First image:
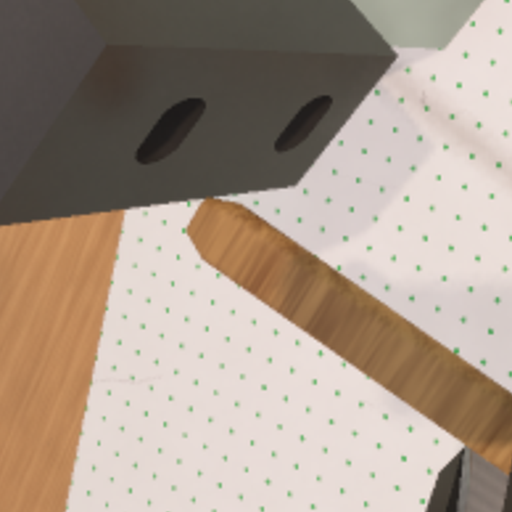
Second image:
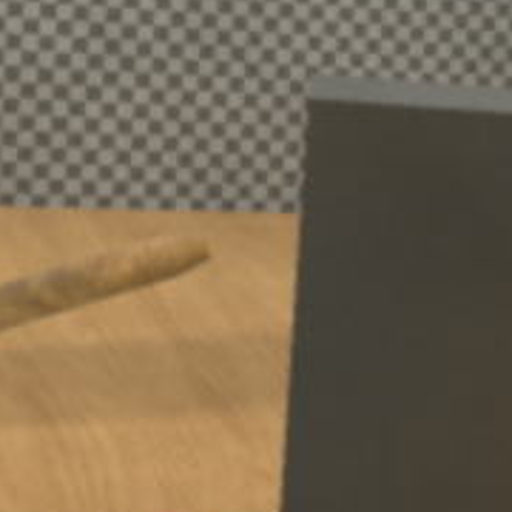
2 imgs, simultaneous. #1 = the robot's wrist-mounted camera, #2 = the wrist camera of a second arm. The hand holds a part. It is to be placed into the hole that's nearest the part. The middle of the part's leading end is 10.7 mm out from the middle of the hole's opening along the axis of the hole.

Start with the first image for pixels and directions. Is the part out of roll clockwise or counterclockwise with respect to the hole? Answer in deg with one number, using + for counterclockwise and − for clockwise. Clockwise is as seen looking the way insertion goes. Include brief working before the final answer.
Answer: Across its leading end, its midline runs from [187, 230] to [206, 197]
Matched to the hole, that would run from [187, 230] to [206, 198]
So it's rolled about 1° clockwise
=> -1

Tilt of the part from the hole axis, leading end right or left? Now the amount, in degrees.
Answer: 18 degrees left

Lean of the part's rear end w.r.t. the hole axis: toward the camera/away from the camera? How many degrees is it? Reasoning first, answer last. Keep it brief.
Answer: If it were straight, the part would be seen about 65° from end-on
It's seen about 77° from end-on
Its rear end leans 77 - 65 = 12° away from the camera, so its leading end points toward the camera
=> 12 degrees away

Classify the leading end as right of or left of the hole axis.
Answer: Left

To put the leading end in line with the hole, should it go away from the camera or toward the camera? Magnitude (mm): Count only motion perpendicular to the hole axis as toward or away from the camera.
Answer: 3.5 mm toward

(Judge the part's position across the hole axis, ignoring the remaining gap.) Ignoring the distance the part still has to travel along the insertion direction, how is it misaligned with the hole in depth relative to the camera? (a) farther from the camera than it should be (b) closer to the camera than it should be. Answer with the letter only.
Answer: a
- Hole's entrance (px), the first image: [170, 131]
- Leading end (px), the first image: [197, 214]
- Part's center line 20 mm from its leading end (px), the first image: [319, 300]
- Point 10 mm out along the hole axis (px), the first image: [210, 185]
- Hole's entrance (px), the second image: [297, 254]
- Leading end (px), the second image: [206, 245]
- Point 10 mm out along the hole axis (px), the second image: [209, 249]
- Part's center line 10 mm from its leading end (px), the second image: [123, 270]
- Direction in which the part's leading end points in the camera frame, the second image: [0.95, -0.29, 0.15]
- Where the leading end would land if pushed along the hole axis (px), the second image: [298, 251]
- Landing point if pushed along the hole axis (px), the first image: [155, 156]
